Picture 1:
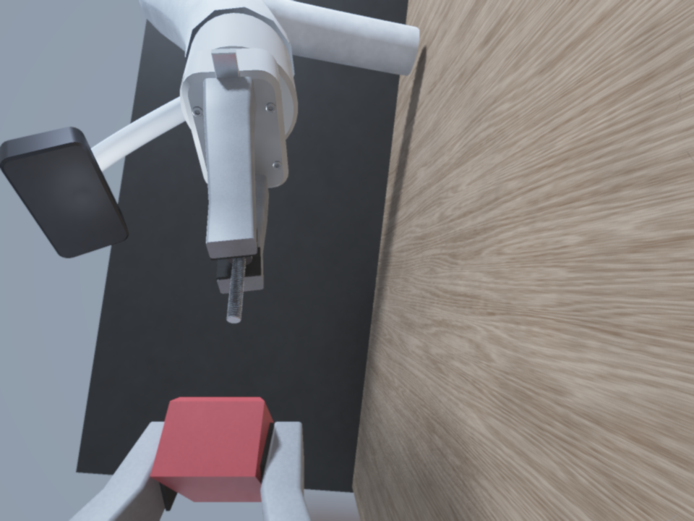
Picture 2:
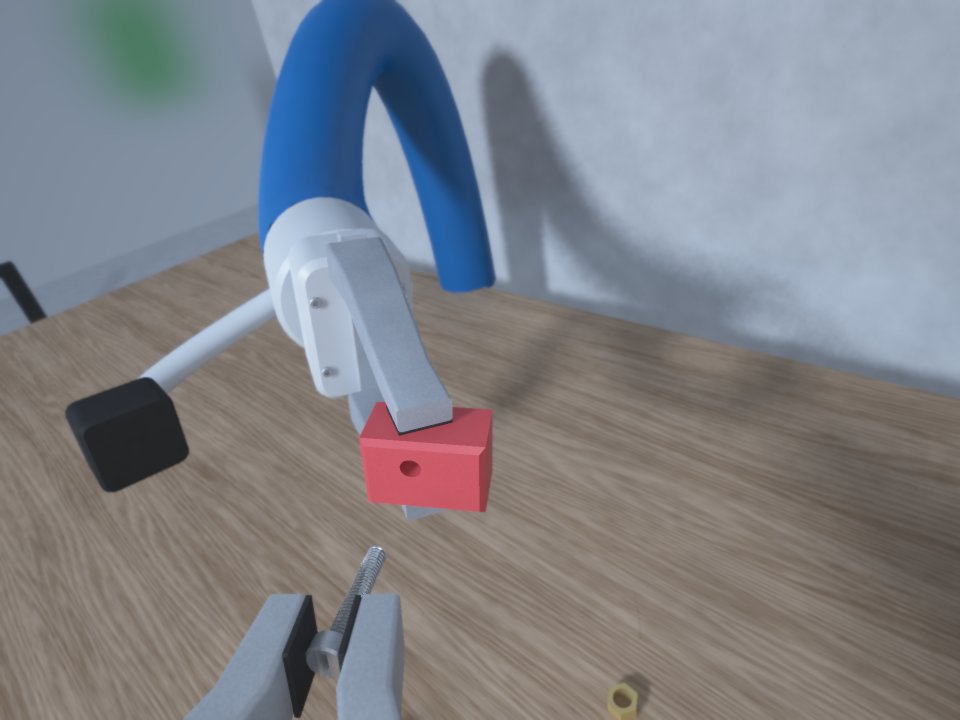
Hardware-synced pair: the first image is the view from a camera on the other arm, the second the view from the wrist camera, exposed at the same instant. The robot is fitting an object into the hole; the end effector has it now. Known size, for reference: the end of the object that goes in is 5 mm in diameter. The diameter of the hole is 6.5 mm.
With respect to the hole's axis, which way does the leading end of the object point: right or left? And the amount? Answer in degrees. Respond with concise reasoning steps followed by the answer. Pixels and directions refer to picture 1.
Leading end at (233, 320)
20 mm back along its center line: (238, 272)
If it were straight, that would be at (242, 274)
The difference has a component of 4.6 px left
At about 2.72 px/mm, that's 4.6 / 2.72 = 1.7 mm
Its back end leans asin(1.7 / 20) = 5° that way, so its leading end points right
Answer: right, 5 deg

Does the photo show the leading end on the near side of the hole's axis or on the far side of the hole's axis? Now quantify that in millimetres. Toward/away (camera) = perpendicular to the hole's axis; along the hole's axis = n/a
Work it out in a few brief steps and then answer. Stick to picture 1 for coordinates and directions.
Picture 1: leading end at (233, 320), hole at (217, 413)
Picture 2: leading end at (377, 553), hole at (410, 468)
Let g be the gap along the axis, d the offset away from picture 1's camera, and s the offset to the right in picture 1
s ≈ -0.5 mm
In picture 1 it looks 30.7 mm out along the axis: 0.95 g - 0.3 d = 30.7
In picture 2 it looks -0.9 mm across the axis (right is positive): 0.82 d + 0.58 s = -0.9
Solving: g = 32.1 mm, d = -0.7 mm
Answer: near side, 0.7 mm

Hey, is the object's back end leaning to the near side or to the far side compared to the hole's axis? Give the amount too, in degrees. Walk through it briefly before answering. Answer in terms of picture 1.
Leading end at (233, 320)
20 mm back along its center line: (238, 272)
If it were straight, that would be at (242, 274)
The difference has a component of 1.1 px to the near side
At about 1.53 px/mm, that's 1.1 / 1.53 = 0.7 mm
Its back end leans asin(0.7 / 20) = 2° that way, so its leading end points to the far side
Answer: near side, 2 deg
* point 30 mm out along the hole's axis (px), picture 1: (234, 326)
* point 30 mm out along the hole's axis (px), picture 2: (383, 548)
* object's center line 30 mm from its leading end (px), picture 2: (327, 662)
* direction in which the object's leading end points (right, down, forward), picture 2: [0.19, -0.44, 0.88]
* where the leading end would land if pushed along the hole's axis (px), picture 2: (407, 467)
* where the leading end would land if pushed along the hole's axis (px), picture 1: (215, 412)
